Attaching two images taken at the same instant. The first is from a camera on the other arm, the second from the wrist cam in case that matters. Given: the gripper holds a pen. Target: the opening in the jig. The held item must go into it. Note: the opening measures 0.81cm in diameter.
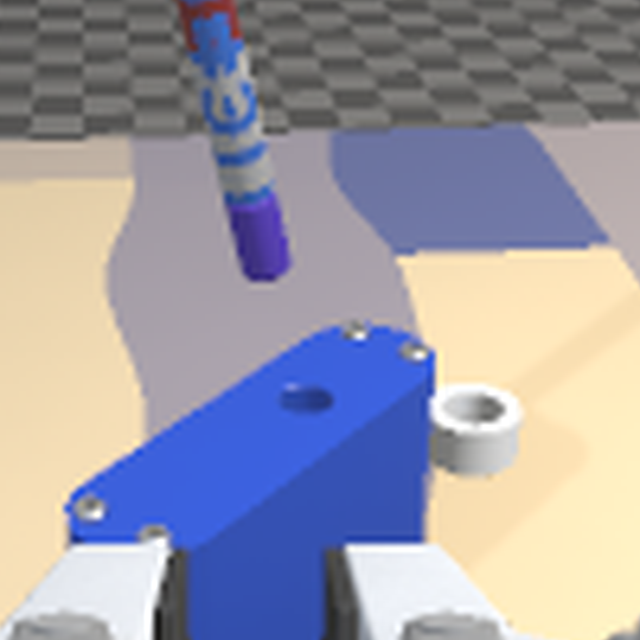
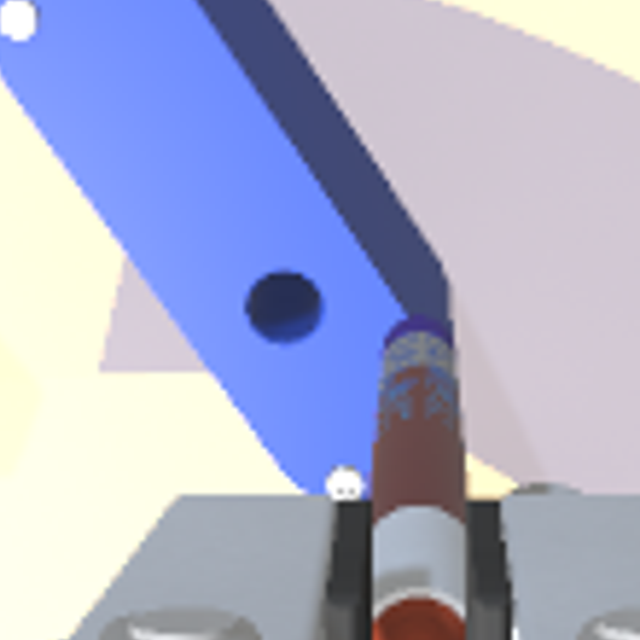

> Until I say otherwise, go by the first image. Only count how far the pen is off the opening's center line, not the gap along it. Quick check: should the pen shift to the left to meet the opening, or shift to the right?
It should shift to the right.
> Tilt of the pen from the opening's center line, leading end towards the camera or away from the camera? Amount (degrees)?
away, 6°
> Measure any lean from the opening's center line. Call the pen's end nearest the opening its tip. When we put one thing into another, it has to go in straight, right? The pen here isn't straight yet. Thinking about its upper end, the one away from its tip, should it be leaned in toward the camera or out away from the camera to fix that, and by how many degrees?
Out away from the camera, 6 degrees.
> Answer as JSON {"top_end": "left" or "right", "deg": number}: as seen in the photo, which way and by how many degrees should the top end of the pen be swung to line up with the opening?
{"top_end": "right", "deg": 12}
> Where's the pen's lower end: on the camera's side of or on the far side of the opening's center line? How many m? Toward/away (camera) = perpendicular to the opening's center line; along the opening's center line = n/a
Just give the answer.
far side, 0.013 m
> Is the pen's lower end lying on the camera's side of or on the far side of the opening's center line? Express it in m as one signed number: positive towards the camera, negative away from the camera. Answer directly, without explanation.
-0.013
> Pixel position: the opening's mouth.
(304, 398)
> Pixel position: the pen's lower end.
(267, 272)
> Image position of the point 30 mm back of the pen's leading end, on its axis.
(223, 83)
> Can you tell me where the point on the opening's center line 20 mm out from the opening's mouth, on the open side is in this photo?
(308, 272)
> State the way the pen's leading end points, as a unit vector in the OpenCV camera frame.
[0.20, 0.73, 0.66]
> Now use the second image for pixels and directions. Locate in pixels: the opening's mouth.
(285, 307)
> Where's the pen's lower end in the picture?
(418, 350)
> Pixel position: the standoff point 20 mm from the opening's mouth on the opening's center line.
(278, 377)
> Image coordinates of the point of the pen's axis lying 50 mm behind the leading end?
(418, 434)
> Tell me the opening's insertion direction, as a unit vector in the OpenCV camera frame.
[-0.01, -0.43, 0.90]
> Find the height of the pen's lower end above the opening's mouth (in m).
0.014 m
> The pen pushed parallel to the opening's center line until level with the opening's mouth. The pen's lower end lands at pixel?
(417, 304)
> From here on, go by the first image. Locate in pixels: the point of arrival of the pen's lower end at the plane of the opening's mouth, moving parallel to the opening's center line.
(266, 354)
